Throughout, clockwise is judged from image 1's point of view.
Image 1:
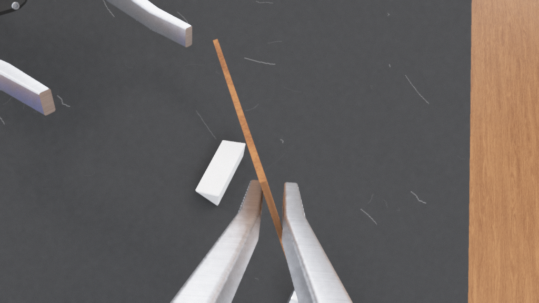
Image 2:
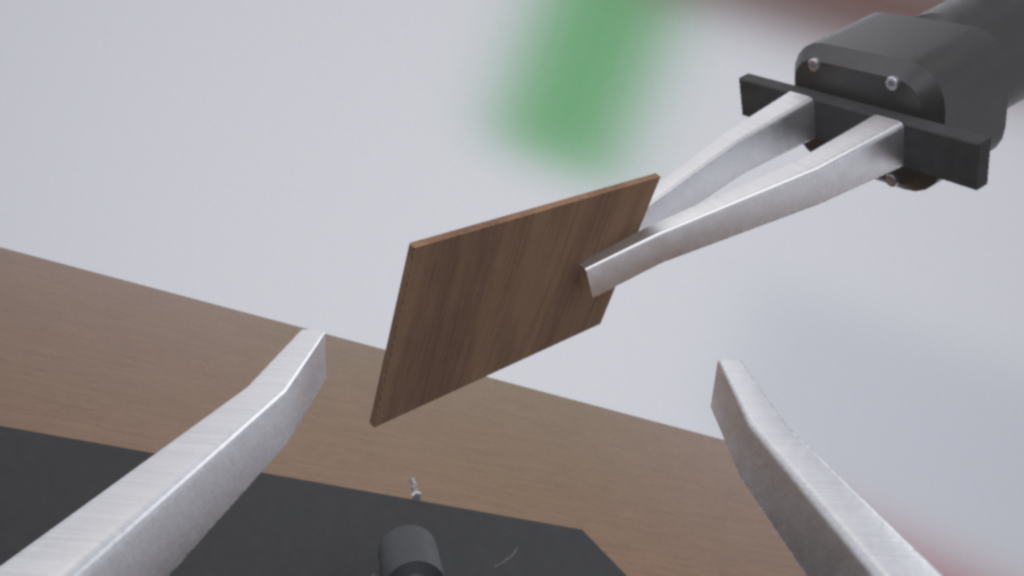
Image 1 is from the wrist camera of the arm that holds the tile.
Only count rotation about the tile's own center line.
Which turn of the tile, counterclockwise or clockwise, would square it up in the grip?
clockwise
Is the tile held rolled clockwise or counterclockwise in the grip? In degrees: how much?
15.7° counterclockwise
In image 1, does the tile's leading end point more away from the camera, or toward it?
away
